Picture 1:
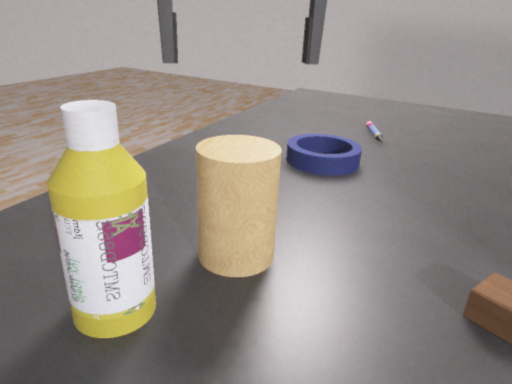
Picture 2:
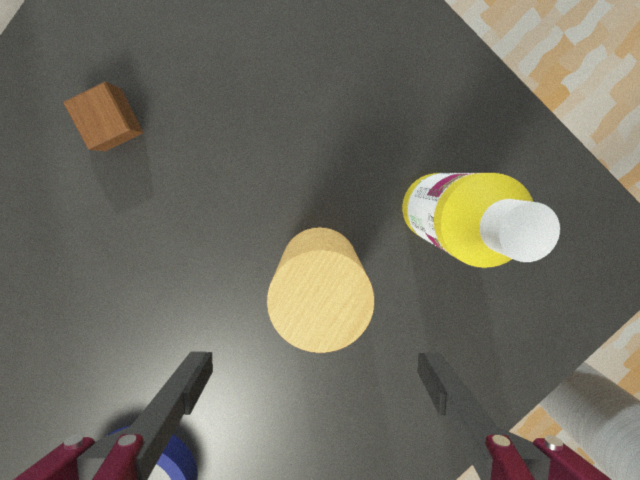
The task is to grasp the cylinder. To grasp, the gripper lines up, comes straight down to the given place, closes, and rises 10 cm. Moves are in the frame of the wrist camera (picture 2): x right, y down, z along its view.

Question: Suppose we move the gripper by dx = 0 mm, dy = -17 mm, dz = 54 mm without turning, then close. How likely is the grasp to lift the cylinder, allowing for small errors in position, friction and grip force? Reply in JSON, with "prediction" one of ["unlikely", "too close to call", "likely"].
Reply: {"prediction": "unlikely"}
